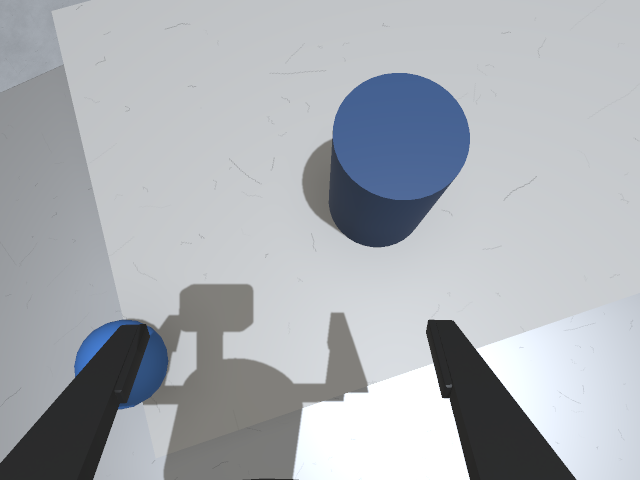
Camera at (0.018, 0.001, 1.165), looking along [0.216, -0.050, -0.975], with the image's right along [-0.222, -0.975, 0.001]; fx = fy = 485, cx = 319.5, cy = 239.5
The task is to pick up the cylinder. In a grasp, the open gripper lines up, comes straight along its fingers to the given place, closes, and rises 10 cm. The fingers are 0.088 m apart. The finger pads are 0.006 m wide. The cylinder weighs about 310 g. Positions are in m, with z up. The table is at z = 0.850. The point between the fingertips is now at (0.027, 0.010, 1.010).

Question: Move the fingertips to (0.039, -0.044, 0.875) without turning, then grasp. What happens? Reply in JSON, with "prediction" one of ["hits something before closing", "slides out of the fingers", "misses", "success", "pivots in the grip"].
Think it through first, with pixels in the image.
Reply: Open fingertips: (313, 299) and (460, 297)
Their height above the table: 0.025 m
Way in: clear.
Between the pads: nothing. They close 0.054 m to the side of it.
Answer: {"prediction": "misses"}

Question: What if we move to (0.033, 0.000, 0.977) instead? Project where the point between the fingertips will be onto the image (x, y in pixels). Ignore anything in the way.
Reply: (315, 310)

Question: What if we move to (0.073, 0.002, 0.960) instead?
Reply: (290, 225)

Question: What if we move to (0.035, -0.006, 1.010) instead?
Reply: (329, 291)

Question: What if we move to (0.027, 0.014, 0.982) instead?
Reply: (282, 333)
